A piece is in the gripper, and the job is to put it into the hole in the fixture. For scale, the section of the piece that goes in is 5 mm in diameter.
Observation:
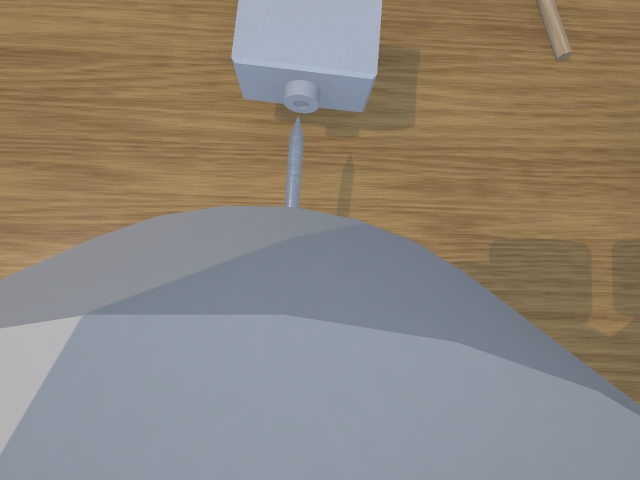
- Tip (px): [298, 116]
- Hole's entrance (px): [301, 104]
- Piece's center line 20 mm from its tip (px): [294, 172]
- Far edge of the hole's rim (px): [300, 108]
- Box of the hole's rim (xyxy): [293, 100, 308, 108]
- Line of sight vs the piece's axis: 70.3°
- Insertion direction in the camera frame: [0.08, -0.99, 0.13]
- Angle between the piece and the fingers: 74.6°
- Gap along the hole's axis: 9.4 mm
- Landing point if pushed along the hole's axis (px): [300, 92]
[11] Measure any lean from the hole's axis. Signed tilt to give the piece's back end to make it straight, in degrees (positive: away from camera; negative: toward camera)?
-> -7.0°
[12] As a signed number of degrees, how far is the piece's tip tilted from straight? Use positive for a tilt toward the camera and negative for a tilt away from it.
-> +7.0°
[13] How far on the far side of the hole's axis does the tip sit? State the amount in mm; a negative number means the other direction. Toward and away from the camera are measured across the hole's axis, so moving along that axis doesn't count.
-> -8.4
